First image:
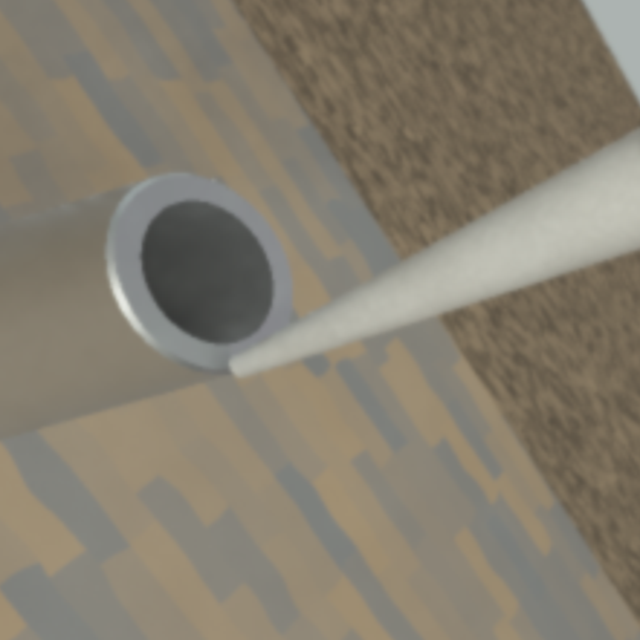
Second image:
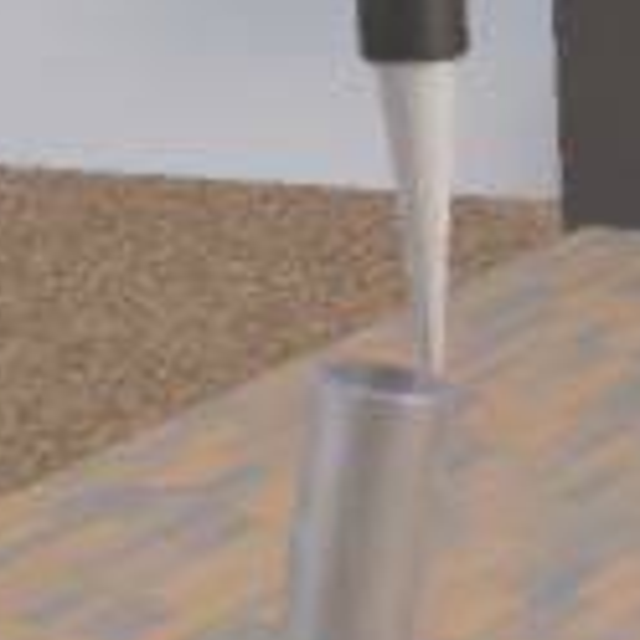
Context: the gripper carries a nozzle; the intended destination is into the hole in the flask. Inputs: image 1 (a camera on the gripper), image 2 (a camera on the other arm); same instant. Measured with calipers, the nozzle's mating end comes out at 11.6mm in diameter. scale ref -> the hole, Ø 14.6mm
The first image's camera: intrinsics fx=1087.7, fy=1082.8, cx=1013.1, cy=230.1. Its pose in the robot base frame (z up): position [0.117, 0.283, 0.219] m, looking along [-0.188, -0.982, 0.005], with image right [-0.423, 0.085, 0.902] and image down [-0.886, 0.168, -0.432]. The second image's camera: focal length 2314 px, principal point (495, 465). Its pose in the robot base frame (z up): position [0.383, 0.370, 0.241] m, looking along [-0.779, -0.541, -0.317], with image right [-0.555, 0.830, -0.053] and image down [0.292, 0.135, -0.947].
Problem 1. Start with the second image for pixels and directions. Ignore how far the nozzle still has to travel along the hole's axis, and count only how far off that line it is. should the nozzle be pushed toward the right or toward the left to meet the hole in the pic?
toward the left
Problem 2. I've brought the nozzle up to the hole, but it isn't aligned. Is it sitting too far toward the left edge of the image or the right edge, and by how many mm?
The right edge, 7.1 mm
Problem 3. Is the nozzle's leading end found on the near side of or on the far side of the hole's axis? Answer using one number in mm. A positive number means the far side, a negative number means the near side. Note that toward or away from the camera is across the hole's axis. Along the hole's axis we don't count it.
6.6
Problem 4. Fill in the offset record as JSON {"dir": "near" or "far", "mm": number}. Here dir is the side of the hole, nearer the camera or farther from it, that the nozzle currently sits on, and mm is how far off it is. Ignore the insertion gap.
{"dir": "far", "mm": 6.6}
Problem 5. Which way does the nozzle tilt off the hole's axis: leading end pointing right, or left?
Right
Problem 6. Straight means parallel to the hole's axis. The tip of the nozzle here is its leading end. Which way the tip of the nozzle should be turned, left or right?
It should be turned to the left.
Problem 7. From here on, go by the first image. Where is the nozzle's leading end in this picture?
(238, 367)
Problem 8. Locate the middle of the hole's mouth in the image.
(211, 272)
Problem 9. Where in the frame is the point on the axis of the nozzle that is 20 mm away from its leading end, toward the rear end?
(430, 283)
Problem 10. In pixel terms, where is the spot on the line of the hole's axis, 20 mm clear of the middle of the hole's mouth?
(394, 217)
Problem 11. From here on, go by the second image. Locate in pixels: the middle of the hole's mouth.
(383, 378)
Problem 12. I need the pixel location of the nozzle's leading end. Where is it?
(433, 372)
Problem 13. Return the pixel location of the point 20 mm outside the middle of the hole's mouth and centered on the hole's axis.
(404, 244)
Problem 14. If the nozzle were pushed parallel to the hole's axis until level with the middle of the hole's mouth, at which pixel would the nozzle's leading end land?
(433, 374)
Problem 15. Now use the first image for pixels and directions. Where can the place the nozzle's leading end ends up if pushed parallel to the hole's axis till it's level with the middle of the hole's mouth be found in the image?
(235, 368)
